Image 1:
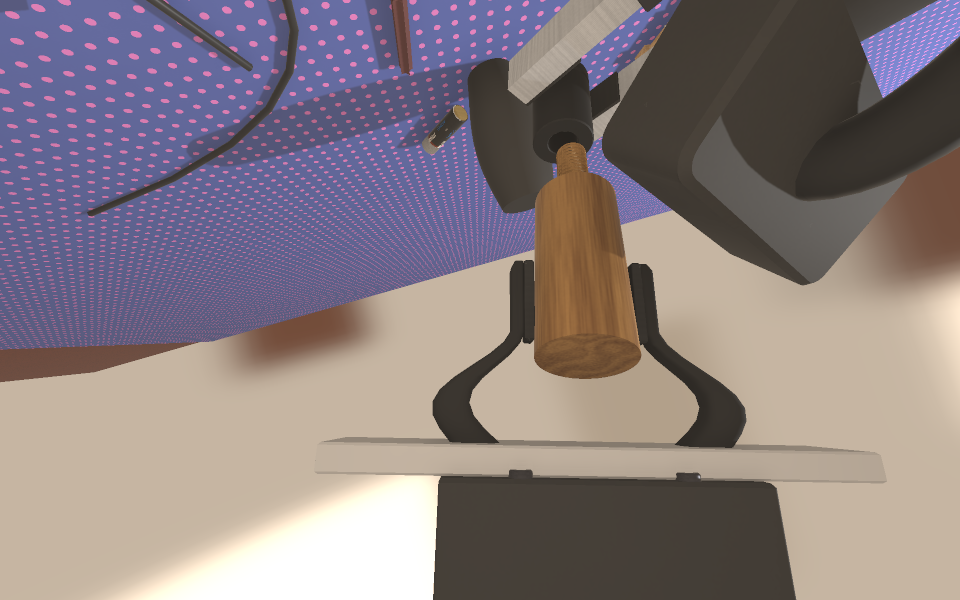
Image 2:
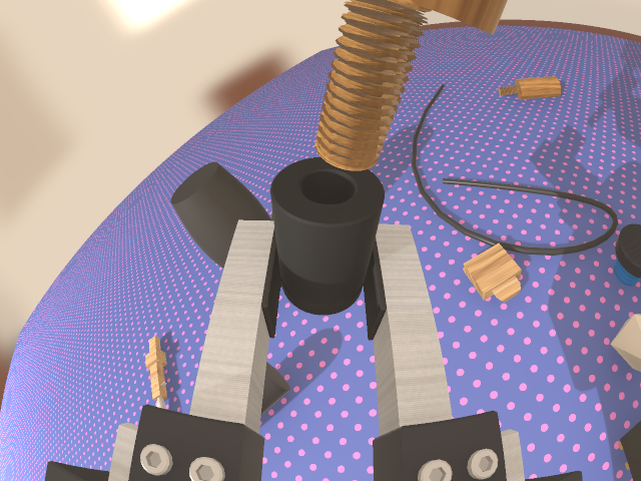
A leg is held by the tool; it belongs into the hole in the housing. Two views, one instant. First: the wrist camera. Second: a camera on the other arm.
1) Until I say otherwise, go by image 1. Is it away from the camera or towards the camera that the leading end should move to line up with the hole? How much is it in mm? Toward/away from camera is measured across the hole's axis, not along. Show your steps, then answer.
Image 1: leading end at (571, 154), hole at (562, 143)
Image 2: leading end at (346, 151), hole at (327, 185)
Let g be the gap along the axis, d the offset away from image 1's camera, and s the offset to the right in image 1
s ≈ 2.5 mm
In image 1 it looks 3.9 mm out along the axis: 0.71 g + 0.7 d - 0.01 s = 3.9
In image 2 it looks 2.5 mm across the axis (right is positive): -0.83 d - 0.56 s = 2.5
Solving: g = 10.2 mm, d = -4.7 mm
Answer: Away, 4.7 mm

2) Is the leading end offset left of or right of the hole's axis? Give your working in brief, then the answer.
Leading end at (571, 154), hole at (562, 143)
Gap along the axis ≈ 10.1 mm
Pushed straight in, it lands at (569, 132)
Its miss has a component of 7.4 px right
Scale that way ≈ 2.94 px/mm
Offset = 7.4 / 2.94 = 2.5 mm
Answer: Right

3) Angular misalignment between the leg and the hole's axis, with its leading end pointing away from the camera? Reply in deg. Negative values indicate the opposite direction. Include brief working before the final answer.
Leading end at (571, 154)
50 mm back along its center line: (579, 272)
If it were straight, that would be at (579, 290)
The difference has a component of 14.6 px towards the camera
At about 1.57 px/mm, that's 14.6 / 1.57 = 9.3 mm
Its tail end leans asin(9.3 / 50) = 11° that way, so its leading end points away from the camera
Answer: 11

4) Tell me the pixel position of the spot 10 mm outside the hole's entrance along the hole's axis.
(564, 165)

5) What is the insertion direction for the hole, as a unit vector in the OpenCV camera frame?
[0.04, -0.92, 0.39]

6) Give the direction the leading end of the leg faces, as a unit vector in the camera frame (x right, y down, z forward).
[0.08, -0.83, 0.55]

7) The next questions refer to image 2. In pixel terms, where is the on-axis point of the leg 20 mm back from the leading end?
(383, 22)

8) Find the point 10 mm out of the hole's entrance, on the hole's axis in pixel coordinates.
(330, 137)

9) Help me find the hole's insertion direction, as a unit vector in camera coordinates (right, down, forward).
[0.00, 0.68, 0.74]

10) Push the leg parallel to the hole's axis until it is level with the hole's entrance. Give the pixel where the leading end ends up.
(341, 202)

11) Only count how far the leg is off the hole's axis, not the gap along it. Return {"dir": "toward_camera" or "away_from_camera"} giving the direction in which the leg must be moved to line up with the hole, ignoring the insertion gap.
{"dir": "away_from_camera"}

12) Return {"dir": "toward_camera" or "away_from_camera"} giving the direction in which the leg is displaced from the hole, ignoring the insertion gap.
{"dir": "toward_camera"}
